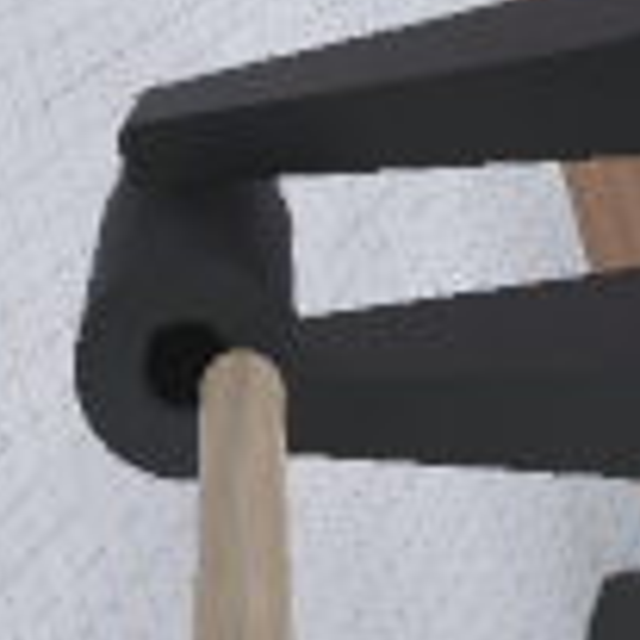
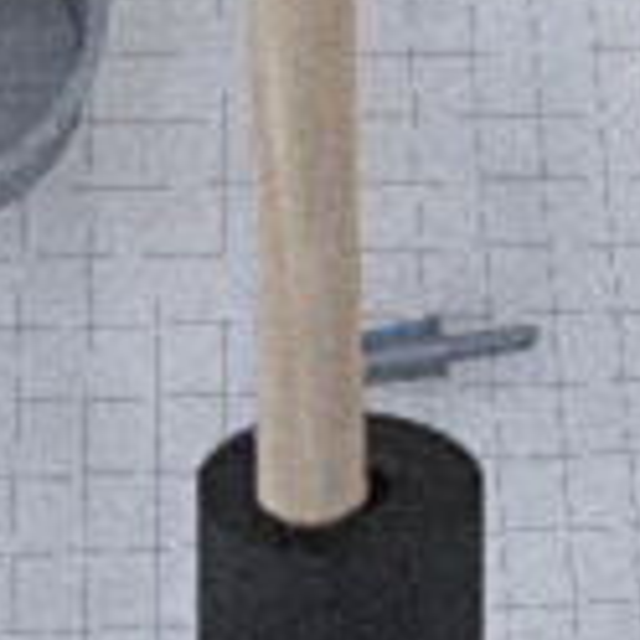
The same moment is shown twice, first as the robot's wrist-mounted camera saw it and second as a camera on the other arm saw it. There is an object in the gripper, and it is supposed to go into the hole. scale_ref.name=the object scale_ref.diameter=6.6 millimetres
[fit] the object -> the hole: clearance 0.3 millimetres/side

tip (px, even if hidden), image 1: [241, 386]
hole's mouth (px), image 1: [186, 368]
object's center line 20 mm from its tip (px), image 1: [242, 506]
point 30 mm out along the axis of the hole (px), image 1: [174, 548]
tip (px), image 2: [312, 503]
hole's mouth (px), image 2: [340, 478]
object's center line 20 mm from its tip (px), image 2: [304, 191]
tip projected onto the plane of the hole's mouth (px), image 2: [312, 514]
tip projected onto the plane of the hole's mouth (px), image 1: [241, 382]
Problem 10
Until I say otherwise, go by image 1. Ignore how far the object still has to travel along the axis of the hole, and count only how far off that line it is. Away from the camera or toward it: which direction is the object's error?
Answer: Away from the camera.
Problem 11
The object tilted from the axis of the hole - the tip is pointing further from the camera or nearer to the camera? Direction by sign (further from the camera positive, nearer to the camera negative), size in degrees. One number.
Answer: -1
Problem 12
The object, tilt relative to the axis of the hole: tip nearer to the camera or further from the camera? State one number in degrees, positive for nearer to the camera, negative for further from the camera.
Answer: 1
